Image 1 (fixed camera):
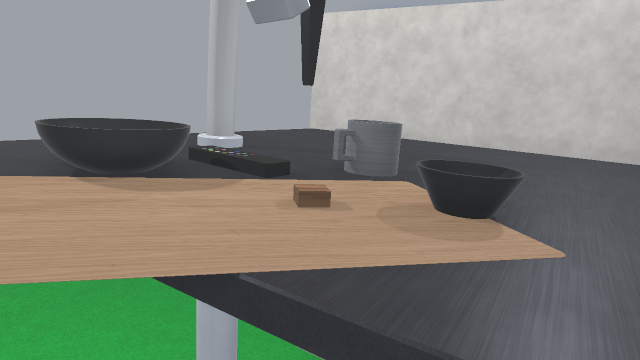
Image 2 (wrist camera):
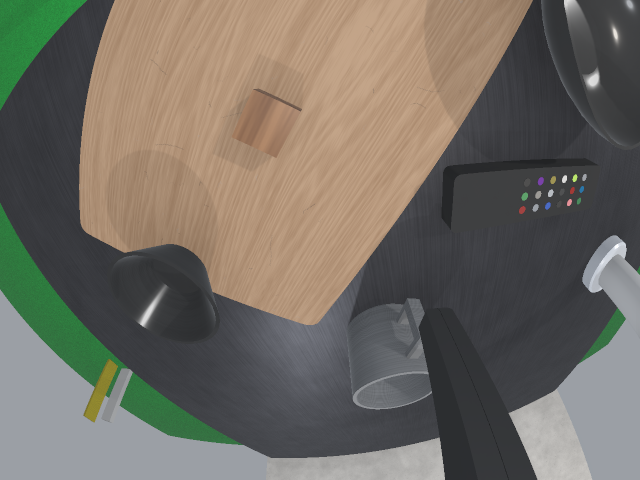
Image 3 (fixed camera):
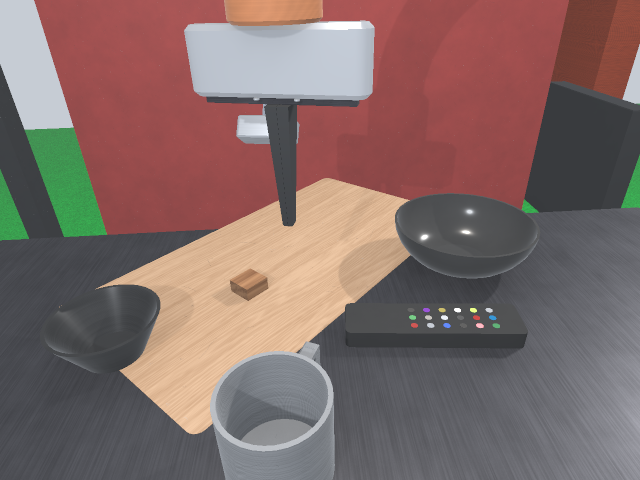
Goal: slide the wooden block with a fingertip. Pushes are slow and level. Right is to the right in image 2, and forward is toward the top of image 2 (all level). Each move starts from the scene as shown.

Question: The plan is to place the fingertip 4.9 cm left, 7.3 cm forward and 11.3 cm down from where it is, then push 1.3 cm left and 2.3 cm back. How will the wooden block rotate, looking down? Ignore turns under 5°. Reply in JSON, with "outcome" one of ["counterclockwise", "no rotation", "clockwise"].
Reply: {"outcome": "clockwise"}

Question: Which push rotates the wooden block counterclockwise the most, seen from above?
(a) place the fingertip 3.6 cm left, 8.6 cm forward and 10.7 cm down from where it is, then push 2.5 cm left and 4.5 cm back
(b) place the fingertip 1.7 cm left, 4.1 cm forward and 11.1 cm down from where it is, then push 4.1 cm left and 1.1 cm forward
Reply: (b)

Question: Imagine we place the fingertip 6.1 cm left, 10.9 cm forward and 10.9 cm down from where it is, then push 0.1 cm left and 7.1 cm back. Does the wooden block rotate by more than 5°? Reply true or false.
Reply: true

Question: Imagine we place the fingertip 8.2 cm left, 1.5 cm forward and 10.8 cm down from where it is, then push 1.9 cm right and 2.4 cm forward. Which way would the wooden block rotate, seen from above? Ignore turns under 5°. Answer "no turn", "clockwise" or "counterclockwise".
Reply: counterclockwise

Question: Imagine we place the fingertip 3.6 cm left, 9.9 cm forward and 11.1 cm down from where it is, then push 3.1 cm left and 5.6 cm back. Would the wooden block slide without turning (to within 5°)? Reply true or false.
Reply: false

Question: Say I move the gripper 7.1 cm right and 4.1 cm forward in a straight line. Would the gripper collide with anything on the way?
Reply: No

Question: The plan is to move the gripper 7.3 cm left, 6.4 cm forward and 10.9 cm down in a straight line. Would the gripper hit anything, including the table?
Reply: Yes.

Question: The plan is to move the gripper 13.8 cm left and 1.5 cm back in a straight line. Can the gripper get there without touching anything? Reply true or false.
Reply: true

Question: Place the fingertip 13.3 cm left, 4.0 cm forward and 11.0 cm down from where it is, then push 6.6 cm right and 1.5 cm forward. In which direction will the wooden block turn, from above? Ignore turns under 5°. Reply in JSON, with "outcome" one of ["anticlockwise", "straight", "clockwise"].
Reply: {"outcome": "clockwise"}
